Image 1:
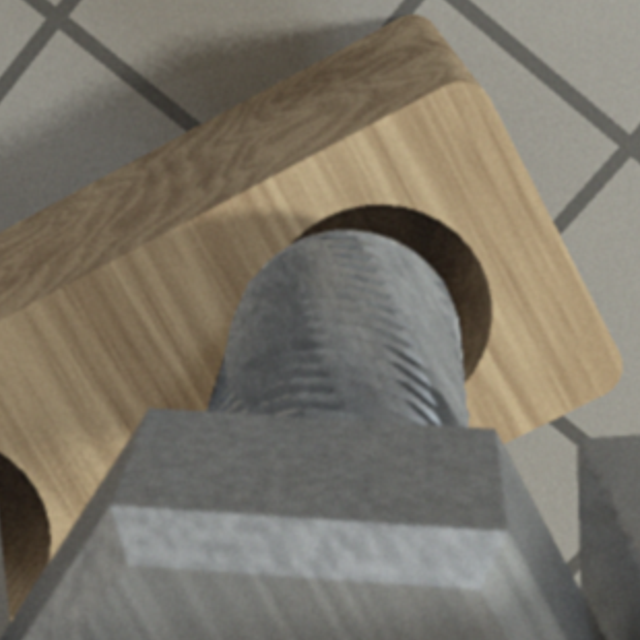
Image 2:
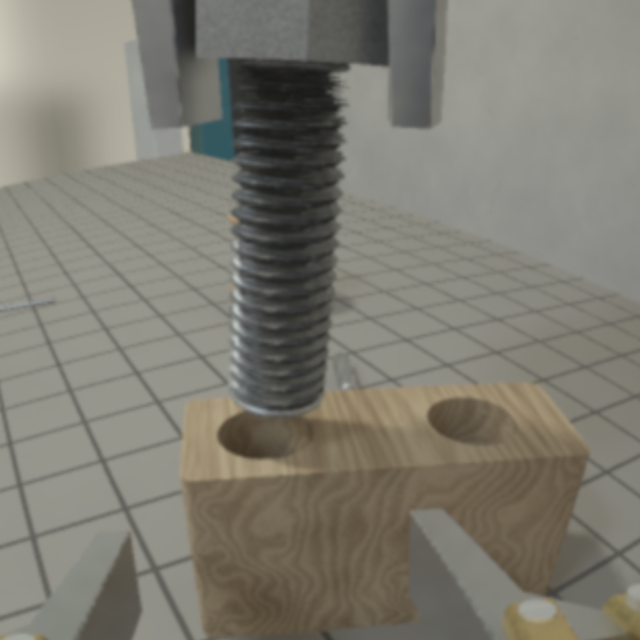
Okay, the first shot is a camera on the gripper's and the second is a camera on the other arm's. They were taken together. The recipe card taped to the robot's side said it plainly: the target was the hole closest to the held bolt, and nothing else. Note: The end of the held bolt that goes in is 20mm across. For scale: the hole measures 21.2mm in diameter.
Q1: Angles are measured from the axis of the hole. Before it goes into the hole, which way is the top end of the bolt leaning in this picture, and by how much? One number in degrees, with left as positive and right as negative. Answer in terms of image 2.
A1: -5°
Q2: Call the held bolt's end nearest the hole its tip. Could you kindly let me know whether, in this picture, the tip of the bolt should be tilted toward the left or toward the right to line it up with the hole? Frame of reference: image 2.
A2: The tip should be tilted toward the right.
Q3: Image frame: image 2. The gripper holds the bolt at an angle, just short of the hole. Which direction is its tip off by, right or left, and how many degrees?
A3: Left, 5 degrees
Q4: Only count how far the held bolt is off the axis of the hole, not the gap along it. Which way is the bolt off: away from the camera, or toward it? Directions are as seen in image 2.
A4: toward
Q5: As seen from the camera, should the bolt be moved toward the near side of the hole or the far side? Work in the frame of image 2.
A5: far
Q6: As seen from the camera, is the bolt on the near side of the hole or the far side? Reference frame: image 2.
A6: near
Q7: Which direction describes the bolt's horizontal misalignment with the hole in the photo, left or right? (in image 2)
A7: Right
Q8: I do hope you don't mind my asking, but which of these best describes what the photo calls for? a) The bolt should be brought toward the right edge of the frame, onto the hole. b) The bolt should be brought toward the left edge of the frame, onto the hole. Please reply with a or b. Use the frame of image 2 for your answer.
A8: b
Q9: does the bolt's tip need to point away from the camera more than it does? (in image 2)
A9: no
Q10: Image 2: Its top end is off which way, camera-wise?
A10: Toward the camera.
